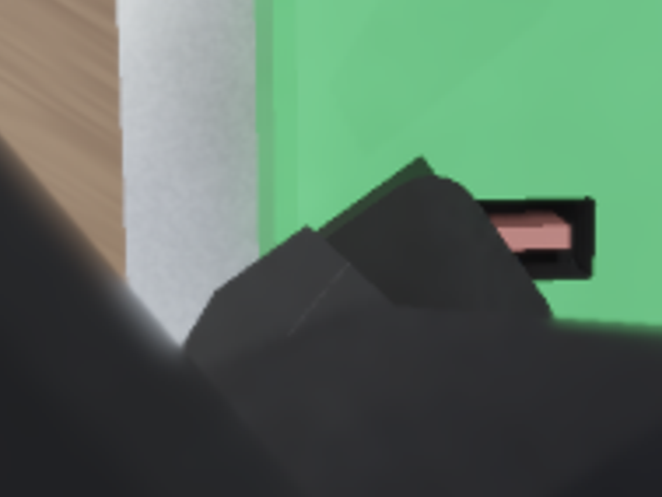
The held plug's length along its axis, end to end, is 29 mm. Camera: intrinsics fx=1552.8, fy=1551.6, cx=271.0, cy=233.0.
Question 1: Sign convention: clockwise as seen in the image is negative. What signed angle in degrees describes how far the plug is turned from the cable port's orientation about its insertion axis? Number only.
36
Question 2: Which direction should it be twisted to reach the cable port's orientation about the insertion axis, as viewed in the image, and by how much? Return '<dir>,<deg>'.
clockwise,36
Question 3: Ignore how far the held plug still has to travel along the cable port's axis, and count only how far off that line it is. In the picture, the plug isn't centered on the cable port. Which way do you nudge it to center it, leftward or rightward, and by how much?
Rightward, 13 mm
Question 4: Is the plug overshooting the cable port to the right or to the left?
left
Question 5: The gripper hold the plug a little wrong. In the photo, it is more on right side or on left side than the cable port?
Left side
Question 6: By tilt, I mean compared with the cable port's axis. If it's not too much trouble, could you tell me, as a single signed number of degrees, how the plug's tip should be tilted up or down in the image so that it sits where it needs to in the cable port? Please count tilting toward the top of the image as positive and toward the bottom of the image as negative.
-7°
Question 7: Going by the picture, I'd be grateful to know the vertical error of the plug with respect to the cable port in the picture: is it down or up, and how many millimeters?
Up, 2 mm
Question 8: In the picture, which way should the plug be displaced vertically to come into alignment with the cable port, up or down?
Down
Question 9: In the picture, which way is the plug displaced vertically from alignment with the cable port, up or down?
Up
